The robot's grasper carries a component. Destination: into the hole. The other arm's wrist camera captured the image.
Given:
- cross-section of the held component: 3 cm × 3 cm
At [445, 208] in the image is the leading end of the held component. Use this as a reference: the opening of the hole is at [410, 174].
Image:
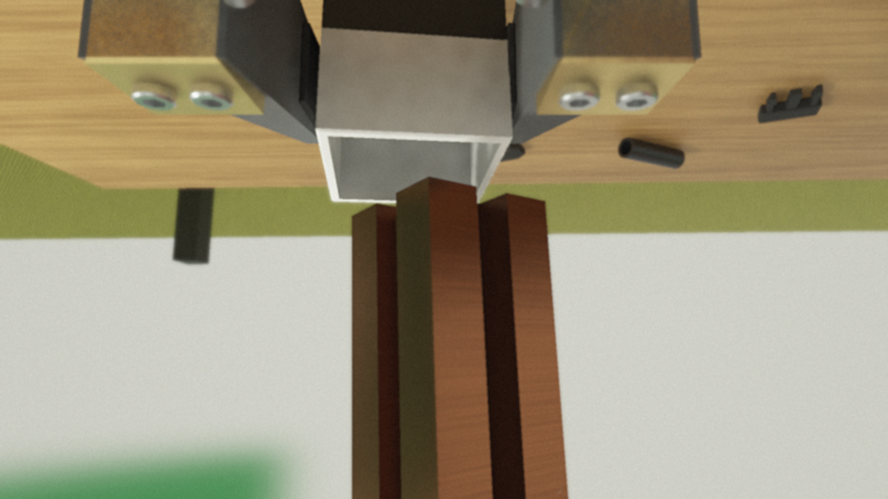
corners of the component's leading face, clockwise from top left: [351, 215], [428, 176], [545, 200], [458, 230]
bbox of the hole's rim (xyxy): [327, 135, 500, 203]
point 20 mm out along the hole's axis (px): [410, 267]
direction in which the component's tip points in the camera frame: [-0.04, -0.98, 0.20]
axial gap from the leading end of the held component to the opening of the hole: 5.8 mm
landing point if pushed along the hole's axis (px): [445, 183]
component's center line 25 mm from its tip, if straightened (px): [447, 324]

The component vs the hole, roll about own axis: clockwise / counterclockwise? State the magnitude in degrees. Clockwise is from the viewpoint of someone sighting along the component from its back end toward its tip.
29.3° clockwise

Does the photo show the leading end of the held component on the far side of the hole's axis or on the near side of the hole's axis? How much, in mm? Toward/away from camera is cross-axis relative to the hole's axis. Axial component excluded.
4.9 mm to the far side

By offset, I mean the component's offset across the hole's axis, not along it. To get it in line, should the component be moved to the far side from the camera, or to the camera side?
To the camera side, 4.9 mm.

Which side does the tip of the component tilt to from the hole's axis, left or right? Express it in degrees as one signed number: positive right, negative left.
-1.3

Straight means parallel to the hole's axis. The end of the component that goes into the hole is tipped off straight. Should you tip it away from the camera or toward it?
away

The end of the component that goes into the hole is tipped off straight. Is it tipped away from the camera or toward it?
toward
